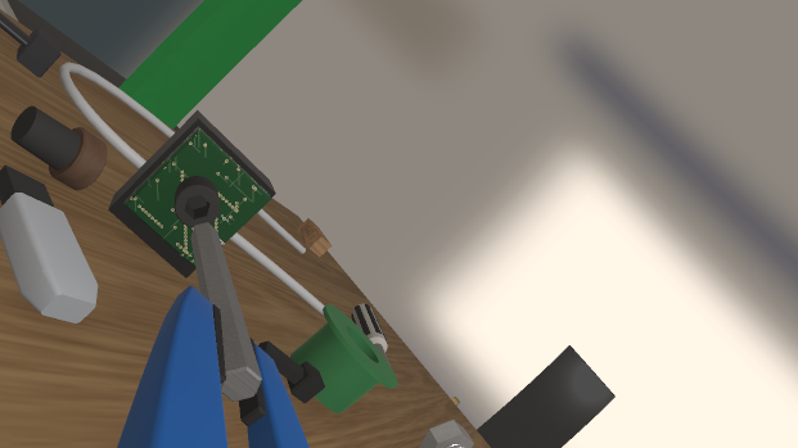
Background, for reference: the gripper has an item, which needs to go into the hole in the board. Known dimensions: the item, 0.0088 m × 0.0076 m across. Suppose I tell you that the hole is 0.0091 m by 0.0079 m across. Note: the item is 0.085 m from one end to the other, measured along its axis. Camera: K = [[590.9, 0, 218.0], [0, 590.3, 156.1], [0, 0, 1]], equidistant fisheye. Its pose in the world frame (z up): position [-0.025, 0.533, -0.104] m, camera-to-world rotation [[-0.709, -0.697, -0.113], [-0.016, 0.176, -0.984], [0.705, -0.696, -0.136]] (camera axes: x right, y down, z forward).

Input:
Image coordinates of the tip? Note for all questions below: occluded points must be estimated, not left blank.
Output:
[203, 233]

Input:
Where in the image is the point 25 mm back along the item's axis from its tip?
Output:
[211, 264]

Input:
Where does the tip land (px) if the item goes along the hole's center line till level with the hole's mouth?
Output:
[202, 220]

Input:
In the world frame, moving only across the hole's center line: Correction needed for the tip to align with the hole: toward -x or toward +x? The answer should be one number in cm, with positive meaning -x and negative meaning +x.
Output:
-0.5

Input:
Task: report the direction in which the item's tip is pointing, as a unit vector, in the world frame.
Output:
[0.12, -0.99, -0.05]

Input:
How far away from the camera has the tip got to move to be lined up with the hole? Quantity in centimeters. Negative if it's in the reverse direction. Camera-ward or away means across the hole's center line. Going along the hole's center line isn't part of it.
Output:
-0.5

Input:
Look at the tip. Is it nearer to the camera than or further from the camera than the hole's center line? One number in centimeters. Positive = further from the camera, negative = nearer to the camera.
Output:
0.5

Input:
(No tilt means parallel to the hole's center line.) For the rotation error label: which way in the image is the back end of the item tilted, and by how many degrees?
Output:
Right, 3°

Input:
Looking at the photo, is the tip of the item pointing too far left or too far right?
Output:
It's pointing too far left.

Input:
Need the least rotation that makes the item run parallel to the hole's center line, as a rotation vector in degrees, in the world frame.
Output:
[-3, 0, -2]

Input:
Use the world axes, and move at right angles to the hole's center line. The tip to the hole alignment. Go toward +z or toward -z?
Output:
+z

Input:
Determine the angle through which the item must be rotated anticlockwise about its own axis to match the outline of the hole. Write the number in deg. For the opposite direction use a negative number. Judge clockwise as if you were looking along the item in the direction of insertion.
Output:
2

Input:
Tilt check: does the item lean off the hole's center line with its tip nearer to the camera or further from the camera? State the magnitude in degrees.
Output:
1 degree further

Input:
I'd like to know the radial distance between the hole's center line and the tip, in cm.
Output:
0.5
